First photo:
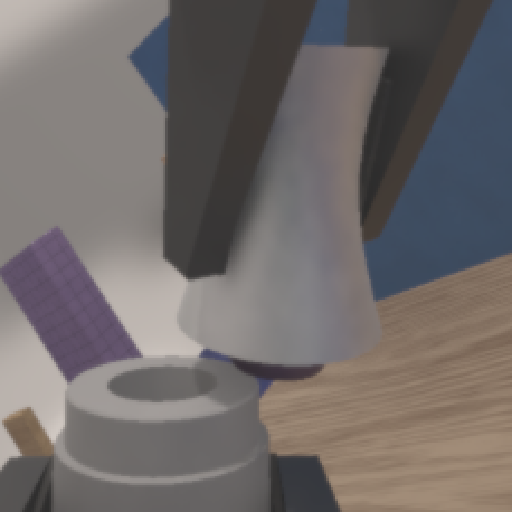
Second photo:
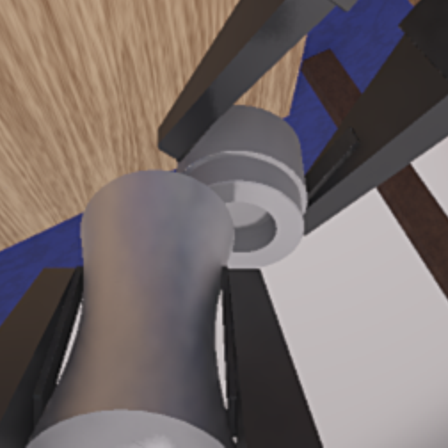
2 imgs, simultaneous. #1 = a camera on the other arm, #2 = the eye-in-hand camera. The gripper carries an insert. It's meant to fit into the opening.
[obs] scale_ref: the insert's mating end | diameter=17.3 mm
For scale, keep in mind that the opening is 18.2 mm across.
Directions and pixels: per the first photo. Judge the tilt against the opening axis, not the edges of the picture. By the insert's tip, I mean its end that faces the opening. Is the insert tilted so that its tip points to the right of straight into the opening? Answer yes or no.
no
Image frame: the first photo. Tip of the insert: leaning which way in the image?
Left
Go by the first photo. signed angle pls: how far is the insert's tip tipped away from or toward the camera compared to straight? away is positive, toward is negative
+8°
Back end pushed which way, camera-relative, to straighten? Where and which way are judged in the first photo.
Away from the camera.
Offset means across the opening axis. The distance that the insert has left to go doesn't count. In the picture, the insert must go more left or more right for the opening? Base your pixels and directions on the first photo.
More left
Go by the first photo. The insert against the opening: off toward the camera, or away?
away
